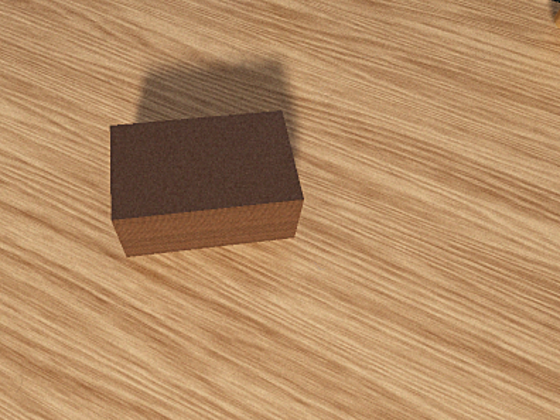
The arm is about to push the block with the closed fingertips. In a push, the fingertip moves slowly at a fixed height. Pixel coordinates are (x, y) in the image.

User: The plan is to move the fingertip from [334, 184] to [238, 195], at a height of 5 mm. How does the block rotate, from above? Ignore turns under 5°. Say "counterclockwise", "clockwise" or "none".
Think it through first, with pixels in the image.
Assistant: In the image, it goes mostly left.
The center of mass is at [204, 183]. Projected to the push's height, it's at [205, 197].
The push's line passes through the center of mass.
Pushing left, through the center of mass, slides it with almost no turn.
Answer: none
